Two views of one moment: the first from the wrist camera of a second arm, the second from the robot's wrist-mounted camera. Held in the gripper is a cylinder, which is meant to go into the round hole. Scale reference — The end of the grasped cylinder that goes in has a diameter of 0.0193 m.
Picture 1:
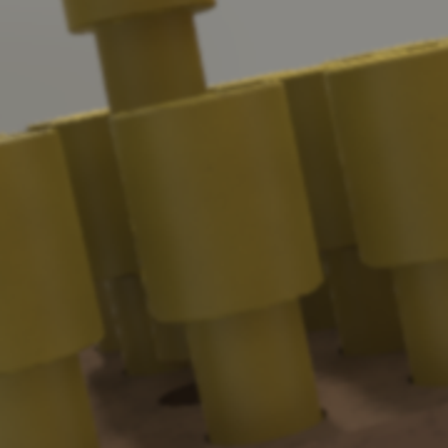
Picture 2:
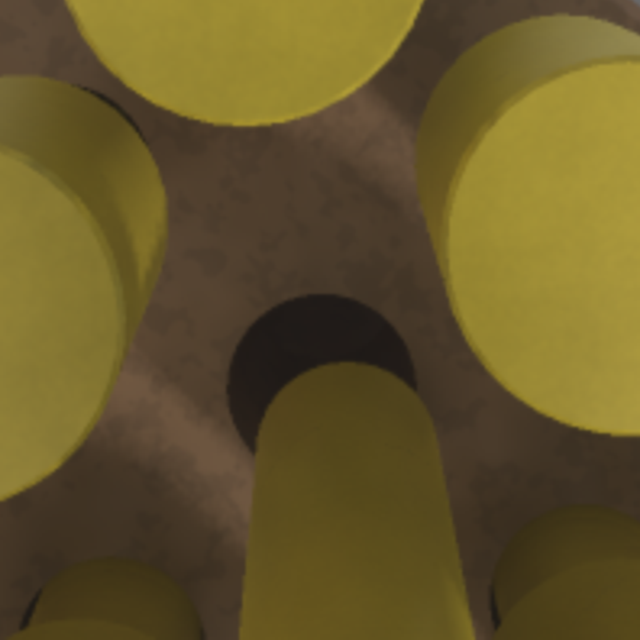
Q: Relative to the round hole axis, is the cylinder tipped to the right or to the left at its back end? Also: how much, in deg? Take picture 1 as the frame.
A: 1° right
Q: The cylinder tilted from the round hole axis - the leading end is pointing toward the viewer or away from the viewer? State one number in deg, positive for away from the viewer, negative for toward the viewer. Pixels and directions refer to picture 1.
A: -2
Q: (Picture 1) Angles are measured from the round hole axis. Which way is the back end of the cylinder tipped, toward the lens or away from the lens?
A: Away from the lens
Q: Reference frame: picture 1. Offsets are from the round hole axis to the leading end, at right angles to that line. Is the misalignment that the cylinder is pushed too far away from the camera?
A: Yes
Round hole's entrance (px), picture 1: [211, 389]
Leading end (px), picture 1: [207, 357]
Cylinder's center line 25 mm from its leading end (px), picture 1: [183, 231]
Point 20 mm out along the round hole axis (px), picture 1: [189, 288]
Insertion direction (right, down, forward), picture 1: [0.20, 0.97, 0.15]
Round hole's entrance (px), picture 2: [321, 388]
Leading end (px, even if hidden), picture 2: [346, 445]
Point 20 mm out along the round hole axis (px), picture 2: [321, 456]
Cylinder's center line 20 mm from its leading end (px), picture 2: [350, 532]
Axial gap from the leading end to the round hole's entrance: 5 mm
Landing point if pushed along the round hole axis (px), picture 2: [345, 427]
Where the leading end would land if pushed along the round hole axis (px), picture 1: [213, 383]
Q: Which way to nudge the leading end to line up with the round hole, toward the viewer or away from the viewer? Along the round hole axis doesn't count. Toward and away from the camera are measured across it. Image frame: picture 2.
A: Toward
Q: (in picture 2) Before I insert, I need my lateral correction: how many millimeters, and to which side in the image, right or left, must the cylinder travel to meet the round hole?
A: 3 mm, left
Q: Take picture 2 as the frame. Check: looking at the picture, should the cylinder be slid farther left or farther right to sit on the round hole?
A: Farther left
